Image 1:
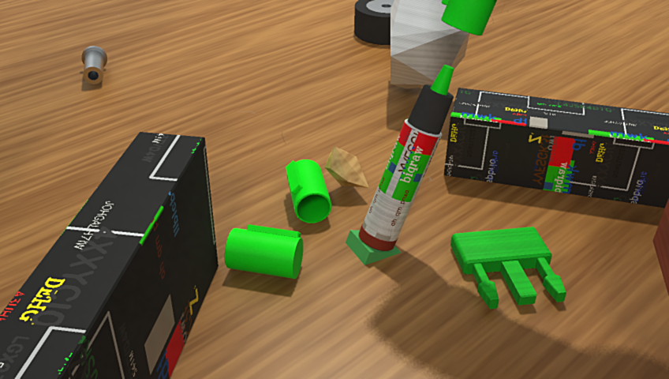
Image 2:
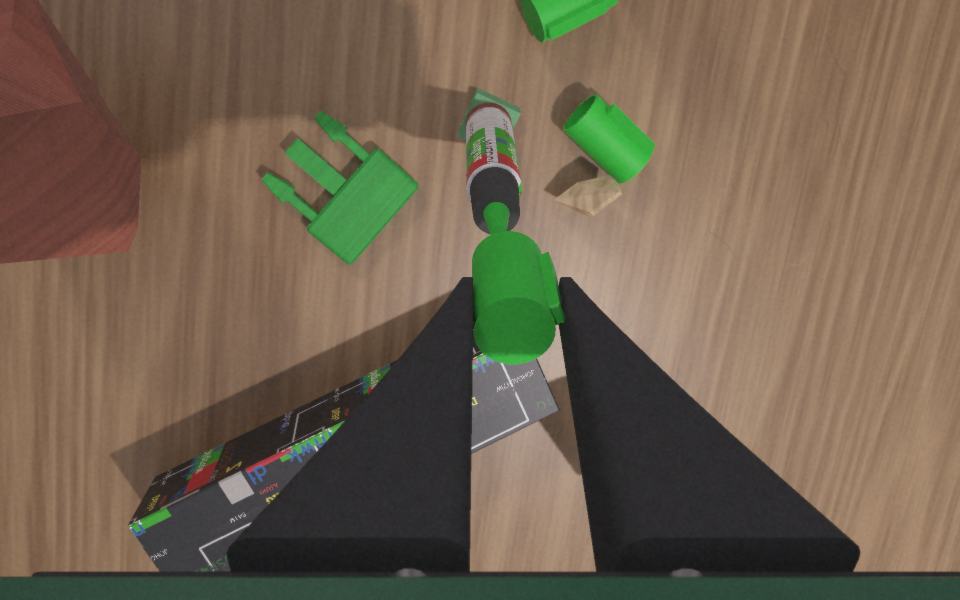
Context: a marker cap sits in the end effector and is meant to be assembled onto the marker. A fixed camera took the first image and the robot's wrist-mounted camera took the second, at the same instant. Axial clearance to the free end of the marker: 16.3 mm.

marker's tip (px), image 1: [449, 66]
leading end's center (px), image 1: [461, 27]
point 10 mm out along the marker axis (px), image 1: [458, 43]
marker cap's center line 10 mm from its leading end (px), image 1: [471, 3]
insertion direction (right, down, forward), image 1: [-0.33, 0.86, 0.38]
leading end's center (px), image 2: [507, 261]
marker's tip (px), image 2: [498, 232]
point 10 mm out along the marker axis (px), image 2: [499, 250]
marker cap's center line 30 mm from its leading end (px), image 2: [514, 331]
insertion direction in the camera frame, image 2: [-0.02, -0.55, 0.84]
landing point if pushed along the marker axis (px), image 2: [503, 231]
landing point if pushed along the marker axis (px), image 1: [445, 65]
